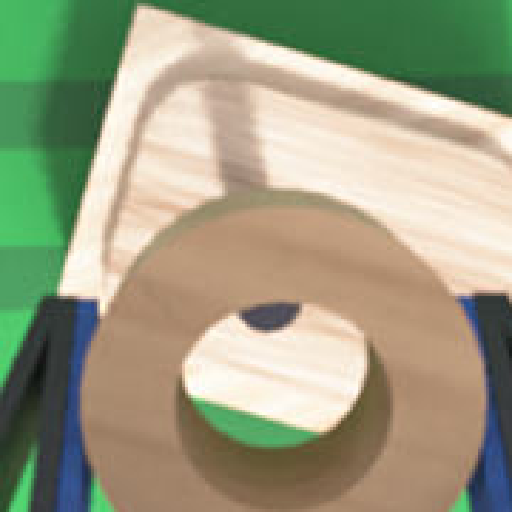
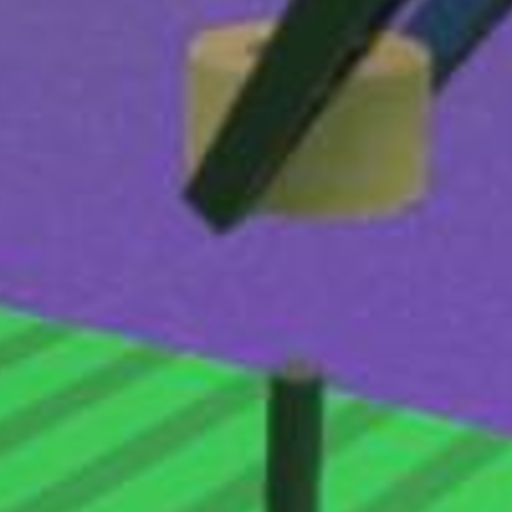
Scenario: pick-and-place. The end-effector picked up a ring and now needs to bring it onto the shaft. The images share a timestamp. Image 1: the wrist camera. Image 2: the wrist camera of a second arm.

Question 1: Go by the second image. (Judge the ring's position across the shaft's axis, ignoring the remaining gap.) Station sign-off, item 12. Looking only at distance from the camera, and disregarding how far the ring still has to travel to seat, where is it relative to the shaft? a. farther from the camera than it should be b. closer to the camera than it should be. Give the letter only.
b
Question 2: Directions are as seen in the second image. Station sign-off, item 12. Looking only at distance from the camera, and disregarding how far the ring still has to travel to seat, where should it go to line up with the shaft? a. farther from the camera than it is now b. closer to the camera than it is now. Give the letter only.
a
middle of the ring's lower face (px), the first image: (274, 358)
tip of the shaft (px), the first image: (268, 299)
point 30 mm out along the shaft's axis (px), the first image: (281, 366)
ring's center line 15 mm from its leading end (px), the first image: (282, 404)
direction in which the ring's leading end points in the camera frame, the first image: [0.00, -0.21, 0.98]
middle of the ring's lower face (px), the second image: (306, 183)
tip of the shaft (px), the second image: (297, 369)
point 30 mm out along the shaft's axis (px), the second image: (304, 135)
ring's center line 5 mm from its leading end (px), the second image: (307, 143)
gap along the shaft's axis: 24.2 mm
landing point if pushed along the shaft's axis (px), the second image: (300, 371)
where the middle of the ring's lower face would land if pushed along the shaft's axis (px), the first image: (264, 306)
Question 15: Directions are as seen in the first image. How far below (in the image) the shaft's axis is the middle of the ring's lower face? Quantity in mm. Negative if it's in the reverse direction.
+0.7
